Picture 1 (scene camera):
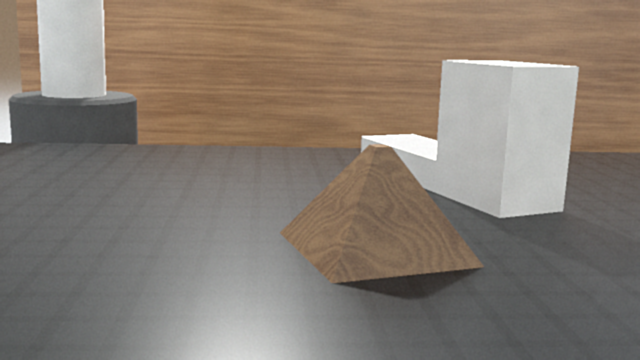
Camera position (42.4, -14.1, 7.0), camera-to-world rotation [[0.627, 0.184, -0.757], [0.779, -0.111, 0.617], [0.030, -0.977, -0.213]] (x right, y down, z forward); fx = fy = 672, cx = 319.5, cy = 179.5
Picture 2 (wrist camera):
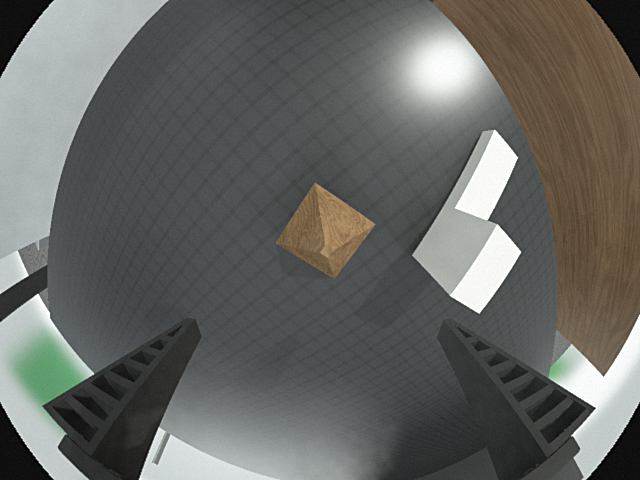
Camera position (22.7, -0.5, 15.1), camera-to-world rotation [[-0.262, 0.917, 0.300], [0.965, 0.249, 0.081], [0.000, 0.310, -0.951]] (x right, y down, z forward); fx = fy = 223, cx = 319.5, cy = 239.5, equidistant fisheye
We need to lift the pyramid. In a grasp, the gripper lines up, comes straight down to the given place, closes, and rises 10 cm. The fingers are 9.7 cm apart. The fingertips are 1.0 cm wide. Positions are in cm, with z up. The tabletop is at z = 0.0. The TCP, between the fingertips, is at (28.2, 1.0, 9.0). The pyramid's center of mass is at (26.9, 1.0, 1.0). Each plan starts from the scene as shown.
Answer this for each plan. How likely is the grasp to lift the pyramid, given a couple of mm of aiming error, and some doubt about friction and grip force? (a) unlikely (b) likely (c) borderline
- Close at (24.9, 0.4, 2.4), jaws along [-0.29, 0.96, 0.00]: a
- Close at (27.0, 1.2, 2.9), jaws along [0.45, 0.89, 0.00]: c
